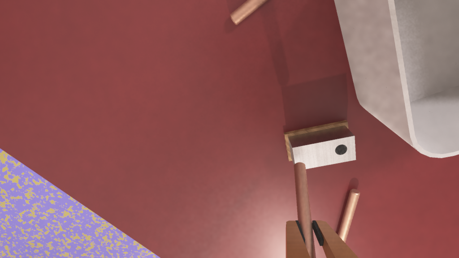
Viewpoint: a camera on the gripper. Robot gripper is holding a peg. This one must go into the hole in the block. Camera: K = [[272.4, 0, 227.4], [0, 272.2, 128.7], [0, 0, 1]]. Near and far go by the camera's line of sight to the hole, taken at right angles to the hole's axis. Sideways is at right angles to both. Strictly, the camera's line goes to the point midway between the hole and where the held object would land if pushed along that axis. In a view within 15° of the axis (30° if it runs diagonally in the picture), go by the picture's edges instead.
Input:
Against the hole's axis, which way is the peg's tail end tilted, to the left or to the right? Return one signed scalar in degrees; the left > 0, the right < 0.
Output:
+15

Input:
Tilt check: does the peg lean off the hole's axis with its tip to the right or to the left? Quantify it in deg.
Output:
15° right

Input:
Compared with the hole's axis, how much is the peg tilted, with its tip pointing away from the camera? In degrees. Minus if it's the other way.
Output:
-14

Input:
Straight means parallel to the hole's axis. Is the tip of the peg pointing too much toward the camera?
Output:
Yes

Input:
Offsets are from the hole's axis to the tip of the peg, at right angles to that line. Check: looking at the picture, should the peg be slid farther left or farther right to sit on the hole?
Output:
Farther right

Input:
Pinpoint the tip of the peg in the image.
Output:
(299, 165)

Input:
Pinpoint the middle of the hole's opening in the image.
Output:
(341, 149)

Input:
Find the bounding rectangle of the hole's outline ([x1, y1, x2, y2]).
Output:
[335, 144, 347, 154]

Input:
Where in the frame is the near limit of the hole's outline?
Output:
(338, 145)

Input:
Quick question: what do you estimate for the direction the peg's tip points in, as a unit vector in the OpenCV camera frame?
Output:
[0.11, -0.69, 0.72]

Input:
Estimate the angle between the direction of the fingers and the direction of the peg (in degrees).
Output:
24

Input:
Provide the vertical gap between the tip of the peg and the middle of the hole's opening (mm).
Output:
8.9

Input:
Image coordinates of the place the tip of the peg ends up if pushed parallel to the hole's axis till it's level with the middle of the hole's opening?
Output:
(297, 158)

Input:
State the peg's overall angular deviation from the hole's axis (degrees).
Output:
20
